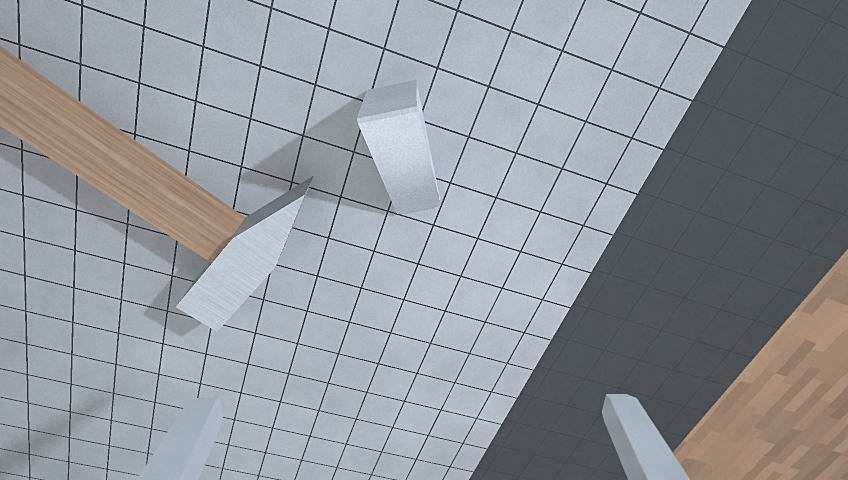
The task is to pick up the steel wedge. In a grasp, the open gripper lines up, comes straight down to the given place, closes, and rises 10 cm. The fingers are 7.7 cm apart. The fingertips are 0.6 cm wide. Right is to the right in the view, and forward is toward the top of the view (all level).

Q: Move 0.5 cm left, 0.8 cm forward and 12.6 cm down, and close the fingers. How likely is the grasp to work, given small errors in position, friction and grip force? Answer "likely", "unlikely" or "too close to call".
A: unlikely

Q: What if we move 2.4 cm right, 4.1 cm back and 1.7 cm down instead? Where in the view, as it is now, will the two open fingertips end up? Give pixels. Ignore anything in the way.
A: (362, 467) and (646, 464)

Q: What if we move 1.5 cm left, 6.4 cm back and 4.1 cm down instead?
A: (254, 453) and (487, 450)
